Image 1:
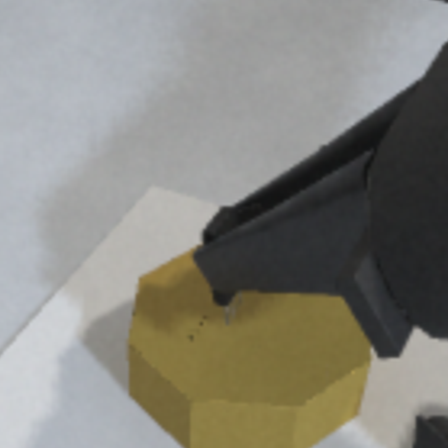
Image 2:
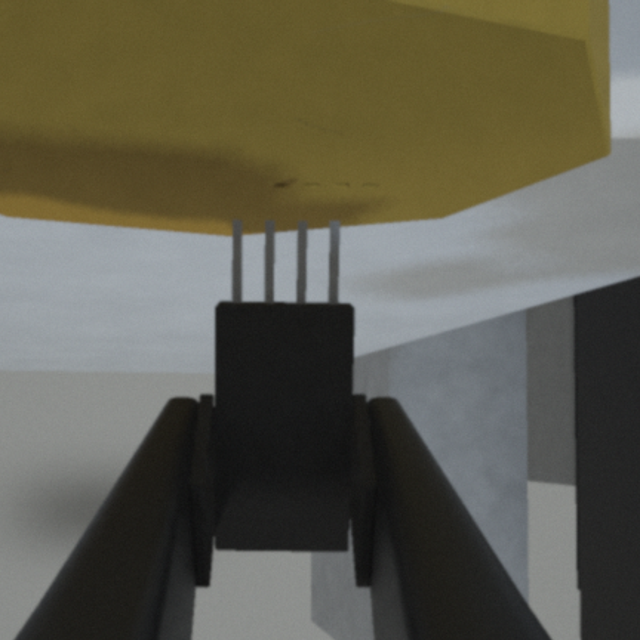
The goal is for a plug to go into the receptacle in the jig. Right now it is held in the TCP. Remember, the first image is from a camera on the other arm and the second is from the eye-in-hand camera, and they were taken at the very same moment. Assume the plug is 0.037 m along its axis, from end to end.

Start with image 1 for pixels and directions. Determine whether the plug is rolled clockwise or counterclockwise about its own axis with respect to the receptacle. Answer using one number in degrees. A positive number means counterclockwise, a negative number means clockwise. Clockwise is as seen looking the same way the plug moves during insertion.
1

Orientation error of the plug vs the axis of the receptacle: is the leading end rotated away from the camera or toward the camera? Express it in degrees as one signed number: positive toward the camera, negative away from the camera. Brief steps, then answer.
If it were straight, the plug would be seen about 46° from end-on
It's seen about 52° from end-on
Its tail end leans 52 - 46 = 6° away from the camera, so its leading end points toward the camera
=> 6

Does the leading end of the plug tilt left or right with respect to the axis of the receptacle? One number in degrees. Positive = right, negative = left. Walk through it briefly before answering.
Leading end at [234, 313]
30 mm back along its center line: [221, 237]
If it were straight, that would be at [239, 242]
The difference has a component of 18.9 px left
At about 3.33 px/mm, that's 18.9 / 3.33 = 5.7 mm
Its tail end leans asin(5.7 / 30) = 11° that way, so its leading end points right
=> 11
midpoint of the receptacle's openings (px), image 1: [198, 327]
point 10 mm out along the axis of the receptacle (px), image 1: [199, 305]
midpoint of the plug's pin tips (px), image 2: [286, 220]
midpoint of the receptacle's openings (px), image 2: [326, 185]
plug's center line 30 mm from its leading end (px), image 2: [282, 489]
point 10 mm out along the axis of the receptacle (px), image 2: [326, 269]
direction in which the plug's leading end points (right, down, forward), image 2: [0.01, -0.98, -0.18]
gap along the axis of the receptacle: 6.6 mm
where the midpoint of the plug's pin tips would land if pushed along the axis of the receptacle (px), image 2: [286, 160]
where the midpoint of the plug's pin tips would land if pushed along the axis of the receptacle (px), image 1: [233, 328]

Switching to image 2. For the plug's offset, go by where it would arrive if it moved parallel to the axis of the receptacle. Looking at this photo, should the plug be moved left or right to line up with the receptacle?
It should be moved right.

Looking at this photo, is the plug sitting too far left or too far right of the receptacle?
It's sitting too far left.
